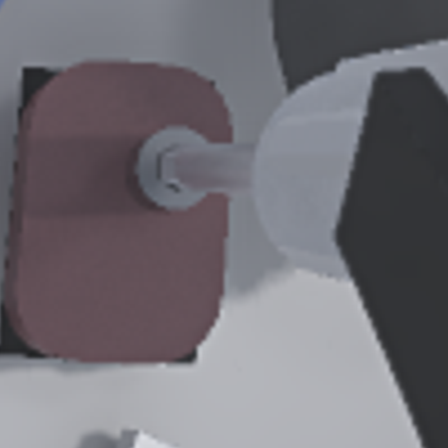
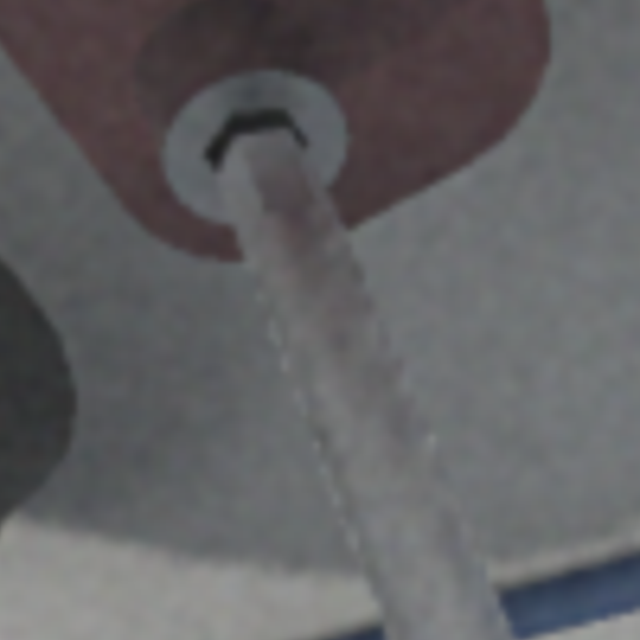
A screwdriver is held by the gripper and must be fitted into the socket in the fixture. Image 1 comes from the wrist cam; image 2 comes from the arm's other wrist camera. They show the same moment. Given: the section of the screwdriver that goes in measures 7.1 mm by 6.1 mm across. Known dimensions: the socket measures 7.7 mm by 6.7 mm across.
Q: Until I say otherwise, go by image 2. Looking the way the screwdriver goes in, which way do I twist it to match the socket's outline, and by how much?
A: Clockwise, 7°

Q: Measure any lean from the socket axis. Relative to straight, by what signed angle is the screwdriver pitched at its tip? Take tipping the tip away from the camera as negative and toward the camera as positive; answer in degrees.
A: -7°

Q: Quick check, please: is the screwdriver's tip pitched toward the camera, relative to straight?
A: No
